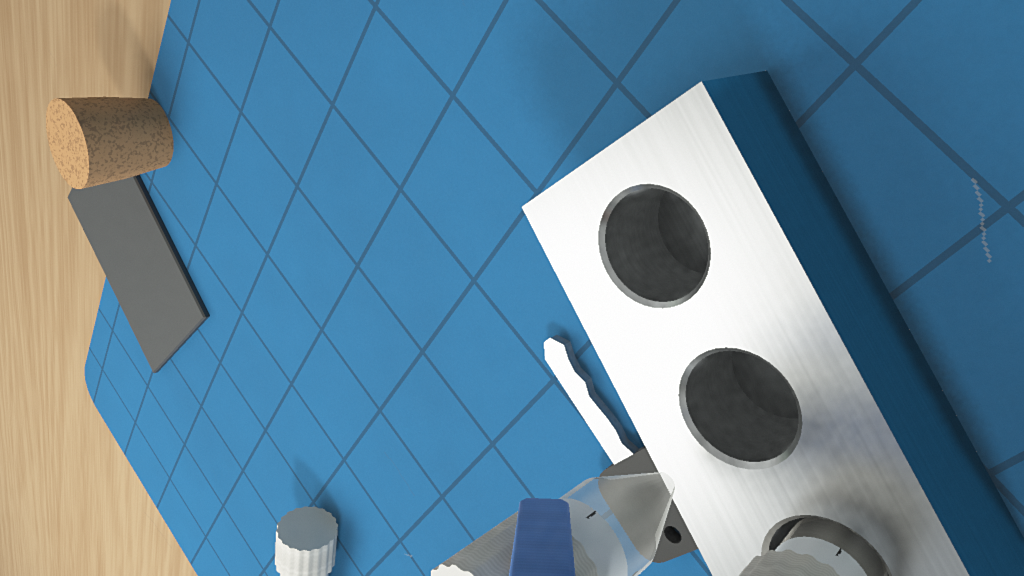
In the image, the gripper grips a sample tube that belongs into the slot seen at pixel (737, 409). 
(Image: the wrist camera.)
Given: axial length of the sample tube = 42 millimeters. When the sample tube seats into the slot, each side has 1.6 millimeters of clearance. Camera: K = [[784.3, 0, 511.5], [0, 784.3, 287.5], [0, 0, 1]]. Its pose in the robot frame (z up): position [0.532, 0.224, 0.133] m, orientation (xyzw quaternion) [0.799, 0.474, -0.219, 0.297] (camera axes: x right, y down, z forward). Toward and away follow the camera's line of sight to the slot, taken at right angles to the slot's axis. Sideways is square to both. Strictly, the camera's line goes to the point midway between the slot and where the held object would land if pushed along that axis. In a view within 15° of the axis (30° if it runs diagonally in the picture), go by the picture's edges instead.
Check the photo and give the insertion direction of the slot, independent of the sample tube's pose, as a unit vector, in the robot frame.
[0.00, 0.00, -1.00]
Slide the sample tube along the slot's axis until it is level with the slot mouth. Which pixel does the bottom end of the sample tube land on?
(684, 465)
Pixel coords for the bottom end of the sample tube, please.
(665, 483)
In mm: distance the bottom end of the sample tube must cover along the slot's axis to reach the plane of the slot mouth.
7 mm
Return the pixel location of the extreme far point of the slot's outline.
(702, 440)
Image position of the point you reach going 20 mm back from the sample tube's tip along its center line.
(586, 545)
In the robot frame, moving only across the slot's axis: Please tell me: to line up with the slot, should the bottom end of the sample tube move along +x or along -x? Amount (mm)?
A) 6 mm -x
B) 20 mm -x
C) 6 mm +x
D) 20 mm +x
A
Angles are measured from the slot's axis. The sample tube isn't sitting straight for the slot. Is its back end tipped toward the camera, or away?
Away
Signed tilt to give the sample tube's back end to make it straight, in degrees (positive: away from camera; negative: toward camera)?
-5°
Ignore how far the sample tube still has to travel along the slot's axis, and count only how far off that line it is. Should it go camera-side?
Yes.
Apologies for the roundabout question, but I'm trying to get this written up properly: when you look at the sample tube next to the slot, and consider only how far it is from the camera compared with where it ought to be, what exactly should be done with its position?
Move it closer to the camera
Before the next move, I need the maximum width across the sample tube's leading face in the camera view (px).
25 px
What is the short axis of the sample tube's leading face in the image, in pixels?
16 px
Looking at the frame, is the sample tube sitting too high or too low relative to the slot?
Too low
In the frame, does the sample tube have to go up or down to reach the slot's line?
It has to go up in the frame.
